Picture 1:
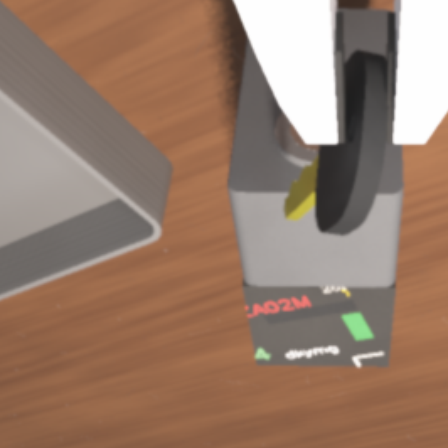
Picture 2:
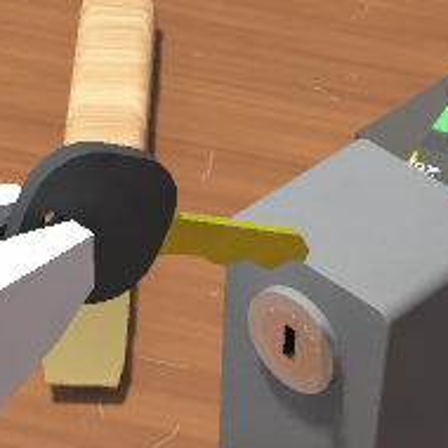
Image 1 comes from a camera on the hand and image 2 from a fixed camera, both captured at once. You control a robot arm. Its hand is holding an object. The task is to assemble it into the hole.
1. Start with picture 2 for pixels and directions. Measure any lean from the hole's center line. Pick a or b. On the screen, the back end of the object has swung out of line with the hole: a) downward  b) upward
b
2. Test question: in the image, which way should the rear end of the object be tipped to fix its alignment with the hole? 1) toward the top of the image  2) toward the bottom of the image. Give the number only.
2
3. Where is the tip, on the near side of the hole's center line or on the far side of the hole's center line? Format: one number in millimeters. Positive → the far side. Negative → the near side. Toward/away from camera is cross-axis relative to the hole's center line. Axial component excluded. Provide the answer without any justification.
-23
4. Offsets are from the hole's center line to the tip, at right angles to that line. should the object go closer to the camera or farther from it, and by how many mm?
farther from the camera, 23 mm
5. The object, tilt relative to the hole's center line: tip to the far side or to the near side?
Far side
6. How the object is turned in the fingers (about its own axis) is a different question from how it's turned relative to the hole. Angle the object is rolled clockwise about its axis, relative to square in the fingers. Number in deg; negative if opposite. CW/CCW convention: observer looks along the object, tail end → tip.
5
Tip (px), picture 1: (290, 205)
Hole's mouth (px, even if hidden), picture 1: (320, 129)
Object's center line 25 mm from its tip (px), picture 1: (321, 173)
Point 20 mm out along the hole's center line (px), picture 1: (317, 54)
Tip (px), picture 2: (303, 252)
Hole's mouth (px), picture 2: (289, 342)
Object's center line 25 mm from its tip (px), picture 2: (178, 236)
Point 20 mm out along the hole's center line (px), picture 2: (206, 399)
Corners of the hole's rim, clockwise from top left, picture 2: (285, 323), (296, 330), (293, 362), (283, 354)
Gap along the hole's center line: 4 mm
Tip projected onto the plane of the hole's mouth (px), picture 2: (320, 241)
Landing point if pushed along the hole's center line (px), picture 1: (291, 218)
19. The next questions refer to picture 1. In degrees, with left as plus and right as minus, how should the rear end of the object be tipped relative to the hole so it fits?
+14°
